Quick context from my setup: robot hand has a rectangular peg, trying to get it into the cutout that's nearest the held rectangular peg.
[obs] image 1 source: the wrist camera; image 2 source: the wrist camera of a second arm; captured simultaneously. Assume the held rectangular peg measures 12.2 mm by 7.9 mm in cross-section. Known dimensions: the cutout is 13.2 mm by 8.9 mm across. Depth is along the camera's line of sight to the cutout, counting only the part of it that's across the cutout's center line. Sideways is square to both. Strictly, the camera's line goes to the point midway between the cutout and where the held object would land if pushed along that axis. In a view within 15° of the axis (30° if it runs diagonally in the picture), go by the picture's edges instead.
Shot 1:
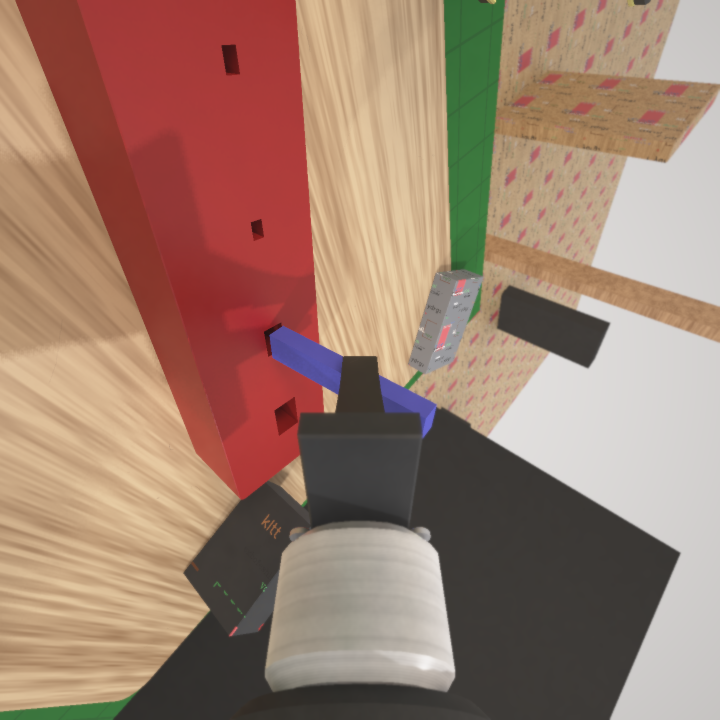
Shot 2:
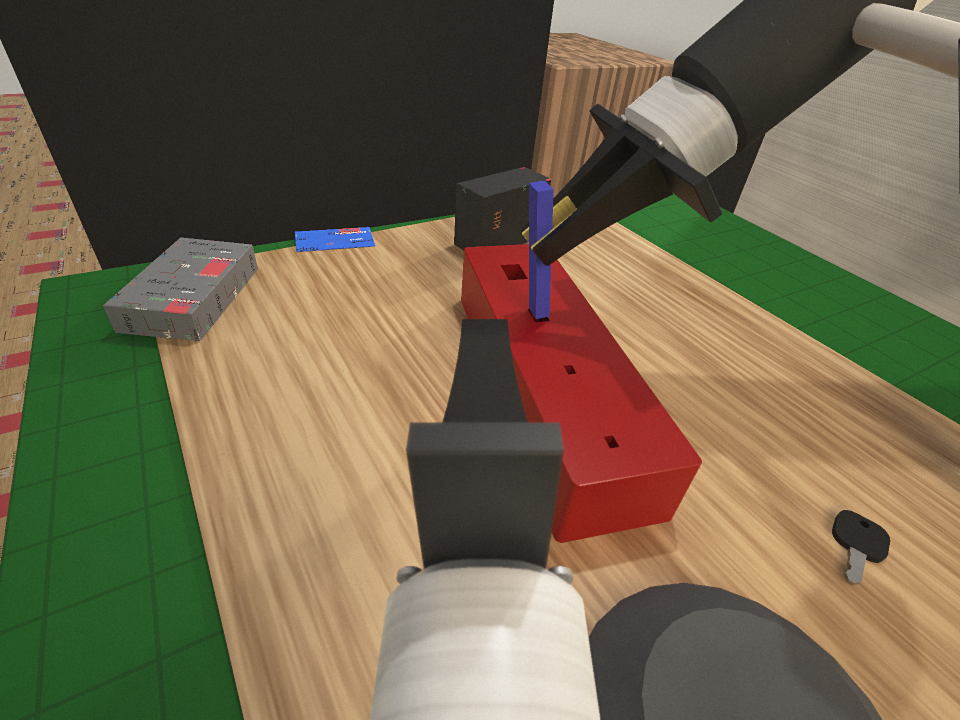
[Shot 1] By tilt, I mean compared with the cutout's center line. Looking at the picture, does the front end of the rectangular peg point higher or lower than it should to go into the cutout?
lower

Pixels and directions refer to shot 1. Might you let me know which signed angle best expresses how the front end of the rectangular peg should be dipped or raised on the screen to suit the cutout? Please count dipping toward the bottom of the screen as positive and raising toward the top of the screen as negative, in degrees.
-4.1°

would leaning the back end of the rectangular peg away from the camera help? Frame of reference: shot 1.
no

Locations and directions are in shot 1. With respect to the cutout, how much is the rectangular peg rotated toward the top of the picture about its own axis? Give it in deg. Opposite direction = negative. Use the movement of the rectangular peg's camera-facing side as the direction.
0.0
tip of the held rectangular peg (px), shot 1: (277, 341)
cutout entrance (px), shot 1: (274, 339)
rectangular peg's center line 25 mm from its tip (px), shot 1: (324, 367)
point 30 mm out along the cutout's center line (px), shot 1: (324, 372)
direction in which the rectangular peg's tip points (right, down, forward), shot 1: [-0.81, -0.41, 0.41]
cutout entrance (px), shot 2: (538, 314)
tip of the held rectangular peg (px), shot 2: (539, 311)
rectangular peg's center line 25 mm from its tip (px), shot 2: (539, 272)
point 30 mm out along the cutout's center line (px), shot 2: (546, 267)
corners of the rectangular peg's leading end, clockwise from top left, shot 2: (528, 307), (542, 304), (549, 316), (535, 318)
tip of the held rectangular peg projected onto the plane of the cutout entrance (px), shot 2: (538, 314)
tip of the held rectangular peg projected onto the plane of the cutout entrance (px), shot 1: (274, 339)
